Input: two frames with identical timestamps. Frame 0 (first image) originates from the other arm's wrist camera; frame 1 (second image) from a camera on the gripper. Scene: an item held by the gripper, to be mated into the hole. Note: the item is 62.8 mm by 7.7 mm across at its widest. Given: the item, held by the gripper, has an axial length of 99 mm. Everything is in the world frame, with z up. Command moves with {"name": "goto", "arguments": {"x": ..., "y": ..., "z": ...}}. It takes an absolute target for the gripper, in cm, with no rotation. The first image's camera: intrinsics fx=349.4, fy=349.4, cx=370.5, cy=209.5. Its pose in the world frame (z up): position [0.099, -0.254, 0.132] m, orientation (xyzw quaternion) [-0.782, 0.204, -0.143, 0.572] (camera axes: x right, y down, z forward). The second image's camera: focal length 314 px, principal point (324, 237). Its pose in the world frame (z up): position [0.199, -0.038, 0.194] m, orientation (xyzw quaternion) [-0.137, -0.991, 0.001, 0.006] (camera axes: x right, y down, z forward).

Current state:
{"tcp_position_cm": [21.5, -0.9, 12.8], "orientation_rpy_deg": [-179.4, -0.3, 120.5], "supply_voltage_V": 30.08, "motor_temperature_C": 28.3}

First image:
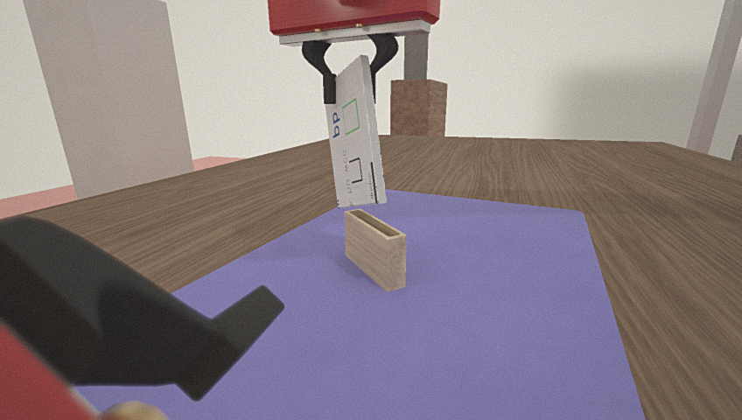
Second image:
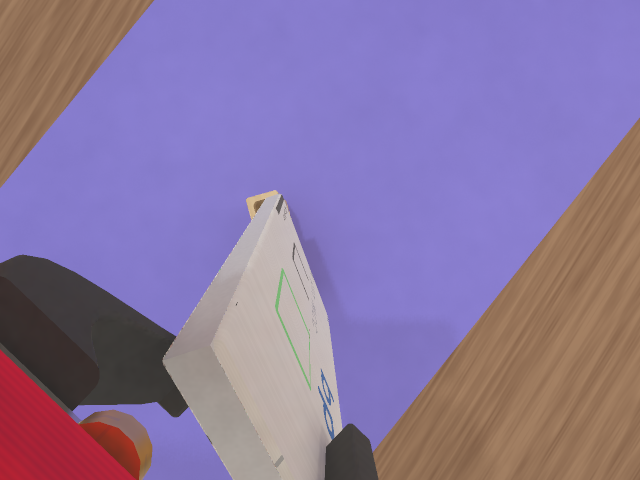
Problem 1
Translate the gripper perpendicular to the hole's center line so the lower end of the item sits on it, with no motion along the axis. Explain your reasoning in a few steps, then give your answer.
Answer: Now at [21.5, -0.9, 12.8]
Move by [1.0, -0.1, 0.0]
x: 21.5 + 1.0 = 22.5
y: -0.9 - 0.1 = -1.0
z: 12.8 + 0.0 = 12.8
Answer: {"name": "goto", "arguments": {"x": 22.5, "y": -1.0, "z": 12.8}}
